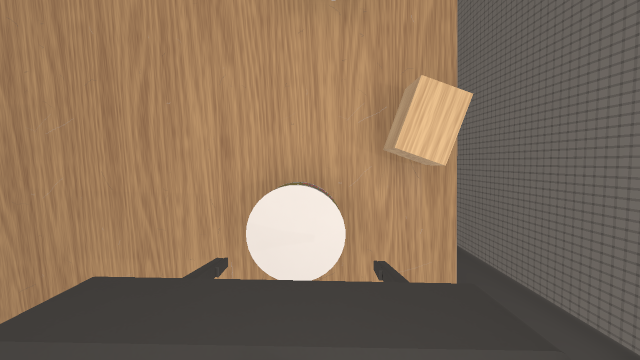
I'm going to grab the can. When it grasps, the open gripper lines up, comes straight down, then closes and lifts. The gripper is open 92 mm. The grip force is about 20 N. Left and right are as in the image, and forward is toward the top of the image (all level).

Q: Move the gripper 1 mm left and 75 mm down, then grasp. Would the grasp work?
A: No
